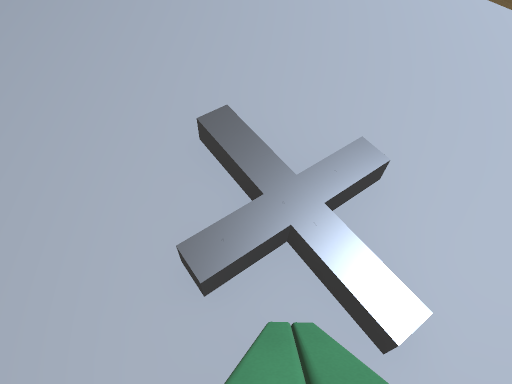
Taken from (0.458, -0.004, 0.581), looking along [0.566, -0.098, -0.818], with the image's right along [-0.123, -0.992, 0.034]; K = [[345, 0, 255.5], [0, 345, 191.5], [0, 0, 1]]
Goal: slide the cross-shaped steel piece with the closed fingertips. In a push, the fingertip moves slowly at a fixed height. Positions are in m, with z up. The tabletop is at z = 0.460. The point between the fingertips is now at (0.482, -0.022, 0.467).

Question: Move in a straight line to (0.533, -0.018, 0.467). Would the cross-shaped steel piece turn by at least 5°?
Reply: Yes
